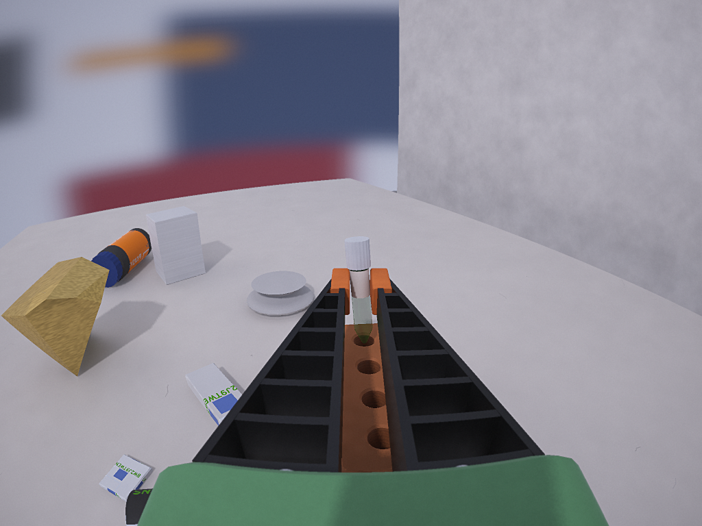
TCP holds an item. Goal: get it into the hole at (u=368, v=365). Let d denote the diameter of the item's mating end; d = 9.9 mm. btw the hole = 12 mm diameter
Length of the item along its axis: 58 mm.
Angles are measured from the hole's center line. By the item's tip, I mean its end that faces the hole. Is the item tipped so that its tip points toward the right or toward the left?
Its tip points toward the right.

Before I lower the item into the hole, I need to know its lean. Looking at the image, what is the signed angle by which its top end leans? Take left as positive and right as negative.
5°

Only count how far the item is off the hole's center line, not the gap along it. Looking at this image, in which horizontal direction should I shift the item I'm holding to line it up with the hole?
To the right.

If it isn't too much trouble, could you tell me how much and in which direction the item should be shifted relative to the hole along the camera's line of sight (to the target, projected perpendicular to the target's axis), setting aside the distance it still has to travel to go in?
16.8 mm toward the camera

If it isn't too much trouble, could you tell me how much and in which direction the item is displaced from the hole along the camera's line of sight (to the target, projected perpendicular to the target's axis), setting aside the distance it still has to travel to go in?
16.8 mm away from the camera

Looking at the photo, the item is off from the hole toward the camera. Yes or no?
No

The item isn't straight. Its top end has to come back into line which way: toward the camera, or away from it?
toward
